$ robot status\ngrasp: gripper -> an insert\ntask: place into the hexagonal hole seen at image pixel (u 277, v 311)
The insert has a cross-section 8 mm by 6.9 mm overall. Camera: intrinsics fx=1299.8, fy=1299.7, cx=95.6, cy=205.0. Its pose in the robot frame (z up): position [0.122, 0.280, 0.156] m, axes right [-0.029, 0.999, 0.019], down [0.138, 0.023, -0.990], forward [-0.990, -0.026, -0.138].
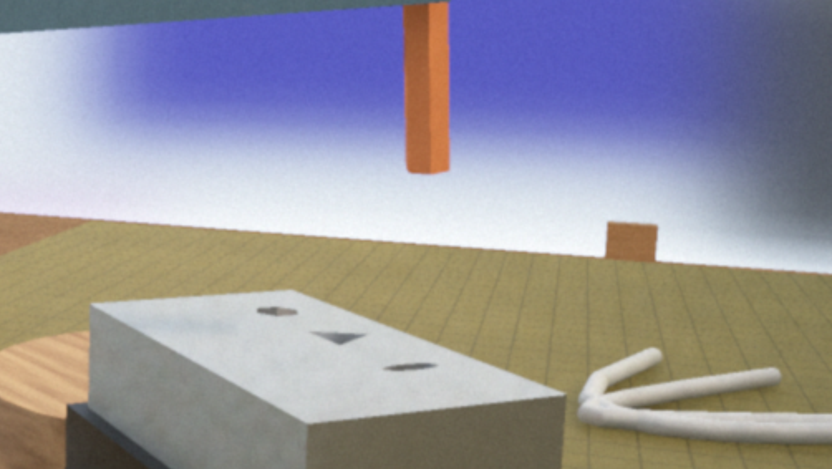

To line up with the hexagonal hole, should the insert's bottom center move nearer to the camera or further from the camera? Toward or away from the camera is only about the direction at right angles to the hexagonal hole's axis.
further

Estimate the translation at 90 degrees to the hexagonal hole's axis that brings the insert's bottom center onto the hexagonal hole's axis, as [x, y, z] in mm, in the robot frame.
[-20.5, -22.6, 0.0]

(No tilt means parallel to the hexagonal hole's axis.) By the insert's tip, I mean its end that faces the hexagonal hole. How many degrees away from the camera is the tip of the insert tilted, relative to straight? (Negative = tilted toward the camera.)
9°

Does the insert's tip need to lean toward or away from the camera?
It needs to lean toward the camera.

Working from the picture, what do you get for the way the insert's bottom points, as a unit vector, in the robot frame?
[-0.14, 0.10, -0.99]

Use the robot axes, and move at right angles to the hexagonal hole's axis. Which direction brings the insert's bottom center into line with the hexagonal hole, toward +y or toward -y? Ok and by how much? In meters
-y, 0.0226 m

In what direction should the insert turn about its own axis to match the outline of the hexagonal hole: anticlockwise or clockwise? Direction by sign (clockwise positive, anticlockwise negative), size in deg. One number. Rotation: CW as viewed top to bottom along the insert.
2

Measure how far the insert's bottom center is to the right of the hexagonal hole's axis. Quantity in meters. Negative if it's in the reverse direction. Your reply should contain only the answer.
0.0258

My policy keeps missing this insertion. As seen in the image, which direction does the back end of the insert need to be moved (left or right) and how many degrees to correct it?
Right, 4 degrees

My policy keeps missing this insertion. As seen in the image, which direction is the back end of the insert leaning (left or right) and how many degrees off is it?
Left, 4 degrees
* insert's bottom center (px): (427, 169)
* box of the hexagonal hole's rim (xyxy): [256, 306, 297, 316]
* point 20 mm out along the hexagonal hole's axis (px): (281, 208)
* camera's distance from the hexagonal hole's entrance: 25.4 cm
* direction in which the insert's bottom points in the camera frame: [0.08, 0.96, 0.27]
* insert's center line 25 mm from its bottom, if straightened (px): (435, 24)
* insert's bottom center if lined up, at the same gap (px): (283, 154)
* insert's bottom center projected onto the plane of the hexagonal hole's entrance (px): (418, 339)
